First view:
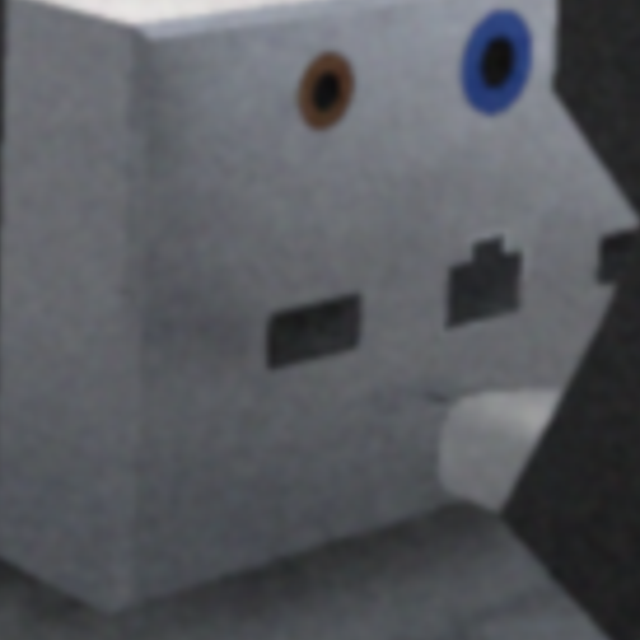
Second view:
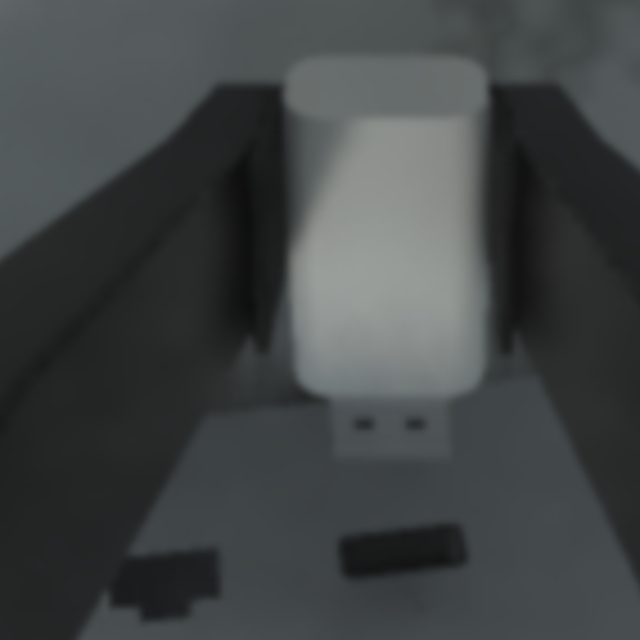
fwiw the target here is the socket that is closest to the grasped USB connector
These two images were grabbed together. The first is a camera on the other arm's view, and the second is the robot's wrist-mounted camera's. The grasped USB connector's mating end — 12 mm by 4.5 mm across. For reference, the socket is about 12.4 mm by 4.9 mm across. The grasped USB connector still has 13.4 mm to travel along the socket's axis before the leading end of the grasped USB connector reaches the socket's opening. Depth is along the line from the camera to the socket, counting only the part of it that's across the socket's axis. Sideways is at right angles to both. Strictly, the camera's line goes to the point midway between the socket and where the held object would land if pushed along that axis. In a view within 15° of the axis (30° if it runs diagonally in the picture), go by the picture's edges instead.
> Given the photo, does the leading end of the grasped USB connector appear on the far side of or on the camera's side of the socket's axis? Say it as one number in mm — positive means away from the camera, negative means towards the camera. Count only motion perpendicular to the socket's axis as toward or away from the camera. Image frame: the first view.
2.0
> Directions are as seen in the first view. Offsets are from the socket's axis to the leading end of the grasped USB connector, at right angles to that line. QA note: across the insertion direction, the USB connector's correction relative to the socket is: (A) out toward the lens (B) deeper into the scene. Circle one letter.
A
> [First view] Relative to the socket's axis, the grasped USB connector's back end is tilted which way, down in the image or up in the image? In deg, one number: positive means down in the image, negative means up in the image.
0
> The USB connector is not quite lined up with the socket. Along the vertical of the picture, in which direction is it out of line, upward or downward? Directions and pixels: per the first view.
Downward
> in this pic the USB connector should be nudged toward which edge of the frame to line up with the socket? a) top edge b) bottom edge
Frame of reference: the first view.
a
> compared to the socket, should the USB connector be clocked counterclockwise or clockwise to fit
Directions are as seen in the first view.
counterclockwise
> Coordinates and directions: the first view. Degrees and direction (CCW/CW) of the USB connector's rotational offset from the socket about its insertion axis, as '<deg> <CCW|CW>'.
8 CW
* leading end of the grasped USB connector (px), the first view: [410, 402]
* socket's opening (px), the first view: [314, 330]
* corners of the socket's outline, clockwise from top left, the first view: [272, 318], [357, 298], [355, 342], [270, 364]
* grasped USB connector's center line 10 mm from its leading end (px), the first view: [486, 432]
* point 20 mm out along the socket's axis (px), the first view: [460, 384]
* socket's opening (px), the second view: [402, 551]
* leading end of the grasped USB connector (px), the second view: [390, 444]
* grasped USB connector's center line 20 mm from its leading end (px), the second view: [389, 307]
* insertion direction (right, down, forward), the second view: [0.02, 0.79, 0.62]
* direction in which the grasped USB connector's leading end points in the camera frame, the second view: [0.00, 0.79, 0.62]
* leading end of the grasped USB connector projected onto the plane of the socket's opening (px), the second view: [394, 524]
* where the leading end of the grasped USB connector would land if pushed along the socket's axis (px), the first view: [315, 366]
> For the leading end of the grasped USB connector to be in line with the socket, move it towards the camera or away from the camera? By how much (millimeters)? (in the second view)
3.8 mm towards
